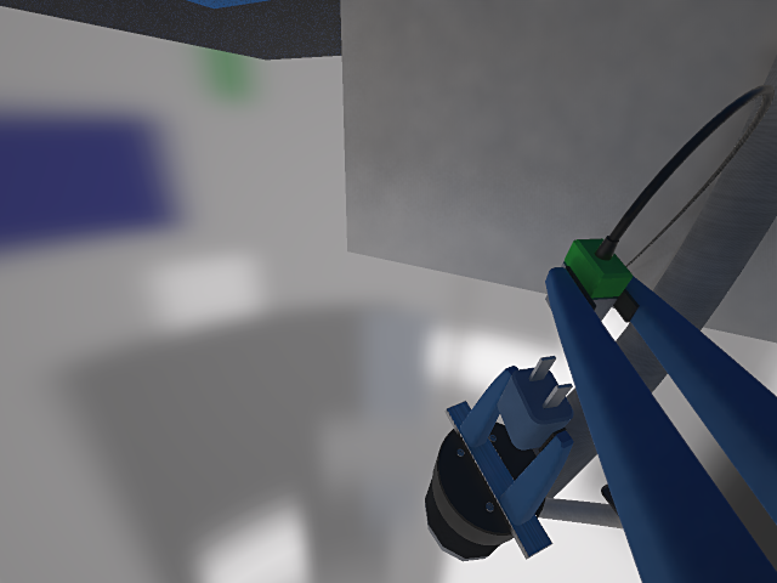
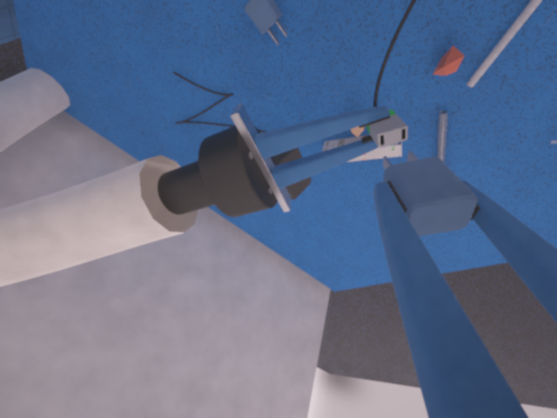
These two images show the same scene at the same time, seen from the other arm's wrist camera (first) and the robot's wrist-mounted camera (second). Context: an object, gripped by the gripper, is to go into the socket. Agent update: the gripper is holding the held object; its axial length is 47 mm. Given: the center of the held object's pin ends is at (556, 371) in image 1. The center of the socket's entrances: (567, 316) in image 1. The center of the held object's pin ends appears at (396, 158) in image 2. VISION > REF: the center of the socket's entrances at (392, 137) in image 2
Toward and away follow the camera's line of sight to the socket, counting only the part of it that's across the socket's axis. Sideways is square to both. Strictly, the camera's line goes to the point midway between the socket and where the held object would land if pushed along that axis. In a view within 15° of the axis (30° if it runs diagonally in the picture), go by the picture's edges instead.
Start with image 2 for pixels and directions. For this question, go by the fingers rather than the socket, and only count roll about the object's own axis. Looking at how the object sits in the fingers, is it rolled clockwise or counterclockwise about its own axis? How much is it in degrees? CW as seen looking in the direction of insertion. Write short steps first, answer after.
Across its tip, its midline runs from (382, 160) to (410, 155)
Square in the fingers, that would run from (383, 158) to (409, 157)
So it's rolled about 13° counterclockwise
Final answer: 13° counterclockwise
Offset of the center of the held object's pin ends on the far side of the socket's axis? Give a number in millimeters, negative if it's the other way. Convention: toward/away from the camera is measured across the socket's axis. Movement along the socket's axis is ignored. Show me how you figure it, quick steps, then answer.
Image 2: tip at (396, 158), socket at (392, 137)
Image 1: tip at (556, 371), socket at (567, 316)
Let g be the gap along the axis, d the offset away from image 2's camera, and s the offset to the right in image 2
s ≈ -4.8 mm
In image 2 it looks 10.2 mm out along the axis: 0.57 g + 0.82 d + 0.02 s = 10.2
In image 1 it looks 6.6 mm across the axis (right is positive): -0.95 d - 0.3 s = 6.6
Solving: g = 25.9 mm, d = -5.4 mm
Final answer: -5.4
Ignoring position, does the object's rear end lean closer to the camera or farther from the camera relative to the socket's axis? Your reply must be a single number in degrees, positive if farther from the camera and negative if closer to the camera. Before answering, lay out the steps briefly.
If it were straight, the object would be seen about 39° from end-on
It's seen about 39° from end-on
Its rear end leans 39 - 39 = 0°
Final answer: 0
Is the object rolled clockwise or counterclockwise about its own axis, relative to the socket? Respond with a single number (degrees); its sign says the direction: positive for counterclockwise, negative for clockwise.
-5
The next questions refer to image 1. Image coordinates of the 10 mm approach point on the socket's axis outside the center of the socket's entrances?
(557, 333)
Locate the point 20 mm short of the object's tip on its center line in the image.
(540, 395)
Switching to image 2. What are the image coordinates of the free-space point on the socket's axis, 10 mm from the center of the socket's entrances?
(398, 144)
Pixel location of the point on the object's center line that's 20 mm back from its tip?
(411, 179)
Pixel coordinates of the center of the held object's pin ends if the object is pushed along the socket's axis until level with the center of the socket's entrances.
(381, 136)
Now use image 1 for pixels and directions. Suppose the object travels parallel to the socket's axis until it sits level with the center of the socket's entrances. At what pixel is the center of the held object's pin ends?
(583, 330)
